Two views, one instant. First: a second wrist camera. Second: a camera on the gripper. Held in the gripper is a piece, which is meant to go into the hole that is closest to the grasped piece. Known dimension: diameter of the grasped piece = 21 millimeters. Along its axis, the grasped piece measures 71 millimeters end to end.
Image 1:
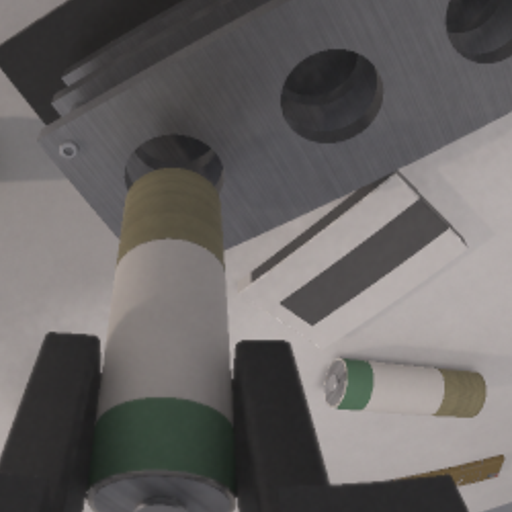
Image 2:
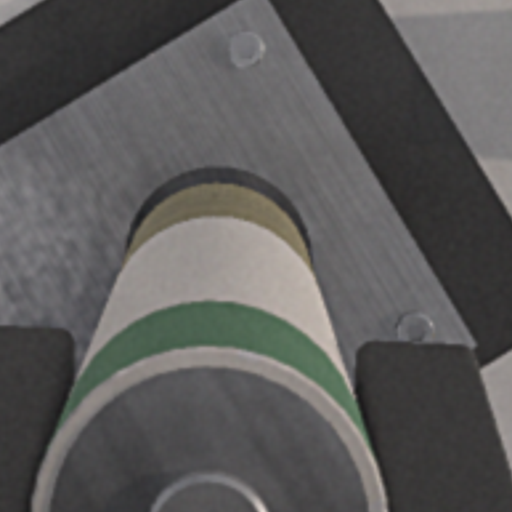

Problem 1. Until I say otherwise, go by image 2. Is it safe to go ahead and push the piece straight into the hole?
Yes. It's lined up and straight, so slide it straight in.
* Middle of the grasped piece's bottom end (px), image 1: (172, 206)
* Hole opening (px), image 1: (174, 177)
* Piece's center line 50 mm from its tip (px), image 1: (165, 395)
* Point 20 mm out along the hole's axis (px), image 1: (172, 232)
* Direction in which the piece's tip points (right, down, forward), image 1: [0.03, -0.52, 0.85]
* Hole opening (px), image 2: (217, 262)
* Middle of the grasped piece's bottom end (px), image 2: (217, 276)
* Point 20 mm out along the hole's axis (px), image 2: (216, 301)
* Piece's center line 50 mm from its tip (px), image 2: (212, 420)
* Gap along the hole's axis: 10.5 mm
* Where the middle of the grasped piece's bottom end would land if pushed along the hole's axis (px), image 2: (218, 258)
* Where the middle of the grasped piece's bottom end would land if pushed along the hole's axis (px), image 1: (173, 179)
